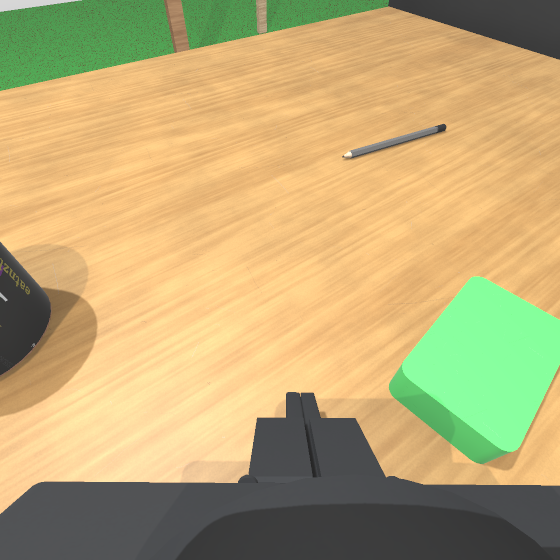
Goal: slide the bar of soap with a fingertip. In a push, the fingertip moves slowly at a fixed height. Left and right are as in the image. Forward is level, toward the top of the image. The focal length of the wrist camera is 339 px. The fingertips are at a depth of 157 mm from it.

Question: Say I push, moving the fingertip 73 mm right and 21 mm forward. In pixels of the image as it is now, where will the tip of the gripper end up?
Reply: (442, 365)

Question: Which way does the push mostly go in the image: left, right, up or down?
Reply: right

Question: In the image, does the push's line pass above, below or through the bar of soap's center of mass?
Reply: Through it

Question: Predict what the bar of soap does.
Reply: It slides along with almost no turn.
